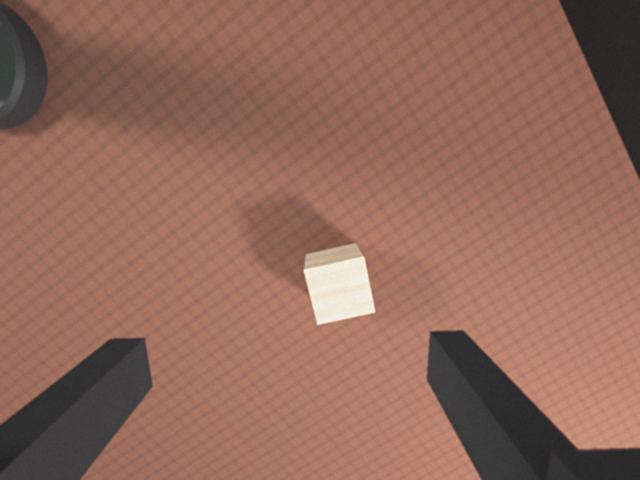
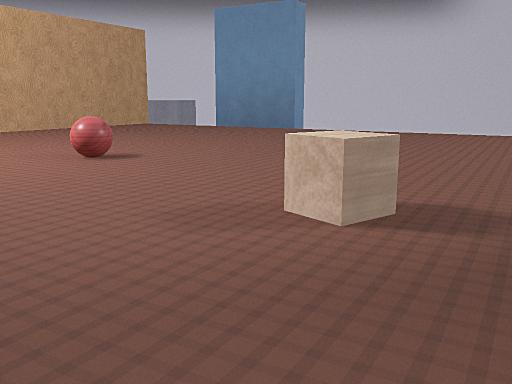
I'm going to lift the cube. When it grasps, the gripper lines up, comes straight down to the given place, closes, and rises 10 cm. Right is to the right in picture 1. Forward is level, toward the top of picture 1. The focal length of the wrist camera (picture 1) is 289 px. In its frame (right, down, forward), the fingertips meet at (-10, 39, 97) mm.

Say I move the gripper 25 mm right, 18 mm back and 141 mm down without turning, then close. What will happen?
It's held firmly, and lifts cleanly.

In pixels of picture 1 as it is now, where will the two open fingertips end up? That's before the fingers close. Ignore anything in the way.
(279, 273) and (390, 271)
